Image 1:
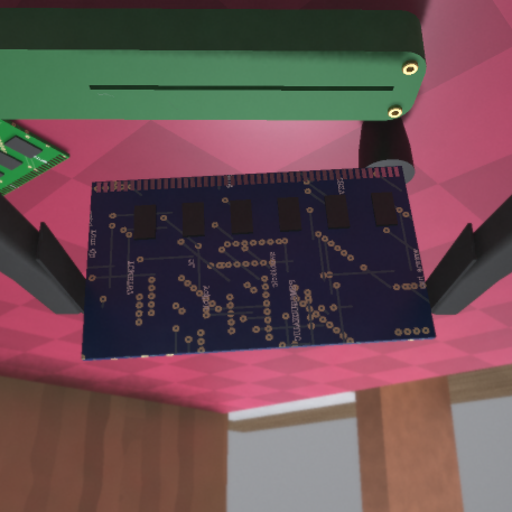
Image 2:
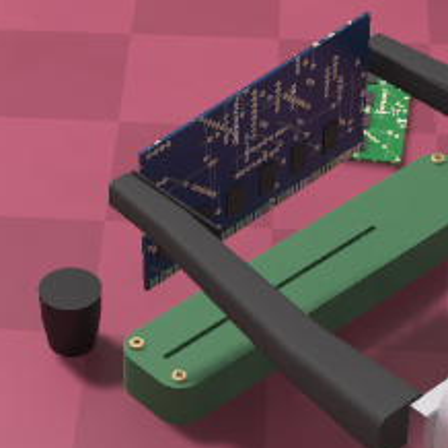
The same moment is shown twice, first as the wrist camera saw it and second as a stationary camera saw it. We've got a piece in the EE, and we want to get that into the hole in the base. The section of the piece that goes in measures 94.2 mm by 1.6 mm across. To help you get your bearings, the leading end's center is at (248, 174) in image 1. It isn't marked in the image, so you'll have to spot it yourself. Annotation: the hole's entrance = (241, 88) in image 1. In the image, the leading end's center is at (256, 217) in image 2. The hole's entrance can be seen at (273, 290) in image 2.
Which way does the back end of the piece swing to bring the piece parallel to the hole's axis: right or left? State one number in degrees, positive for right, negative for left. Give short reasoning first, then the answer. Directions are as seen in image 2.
Leading end at (256, 217)
50 mm back along its center line: (258, 94)
If it were straight, that would be at (261, 87)
The difference has a component of 2.7 px left
At about 3.37 px/mm, that's 2.7 / 3.37 = 0.8 mm
Its back end leans asin(0.8 / 50) = 1° that way, so its leading end points right
Answer: 1

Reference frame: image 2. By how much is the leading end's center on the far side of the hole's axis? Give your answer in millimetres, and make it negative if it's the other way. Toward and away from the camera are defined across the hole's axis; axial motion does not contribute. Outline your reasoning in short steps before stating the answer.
Image 2: leading end at (256, 217), hole at (273, 290)
Image 1: leading end at (248, 174), hole at (241, 88)
Let g be the gap along the axis, d the offset away from image 2's camera, and s the offset to the right in image 2
s ≈ -6.1 mm
In image 2 it looks 22.5 mm out along the axis: 0.75 g + 0.66 d = 22.5
In image 1 it looks 2.3 mm across the axis (right is positive): -0.7 d - 0.72 s = 2.3
Solving: g = 27.4 mm, d = 3.0 mm
Answer: 3.0

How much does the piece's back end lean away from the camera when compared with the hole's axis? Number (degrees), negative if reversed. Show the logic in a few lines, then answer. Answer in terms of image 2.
Leading end at (256, 217)
50 mm back along its center line: (258, 94)
If it were straight, that would be at (261, 87)
The difference has a component of 7.4 px toward the camera
At about 1.96 px/mm, that's 7.4 / 1.96 = 3.8 mm
Its back end leans asin(3.8 / 50) = 4° that way, so its leading end points away from the camera
Answer: -4
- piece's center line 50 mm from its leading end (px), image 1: (259, 328)
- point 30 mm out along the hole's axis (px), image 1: (240, 170)
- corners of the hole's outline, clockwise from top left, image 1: (95, 85), (387, 86), (386, 90), (97, 89)
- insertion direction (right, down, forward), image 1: [0.00, -0.93, 0.36]
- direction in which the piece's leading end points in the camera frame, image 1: [-0.07, -0.92, 0.40]
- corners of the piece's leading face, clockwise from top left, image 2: (149, 285), (354, 150), (357, 152), (153, 288)
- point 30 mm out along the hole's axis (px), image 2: (276, 217)
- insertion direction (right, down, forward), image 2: [0.05, 0.80, 0.60]
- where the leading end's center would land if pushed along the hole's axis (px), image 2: (254, 283)
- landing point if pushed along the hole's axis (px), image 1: (248, 102)

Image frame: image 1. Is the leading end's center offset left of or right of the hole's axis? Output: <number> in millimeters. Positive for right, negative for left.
2.3

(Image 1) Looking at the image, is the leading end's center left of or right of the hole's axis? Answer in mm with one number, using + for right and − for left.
2.3
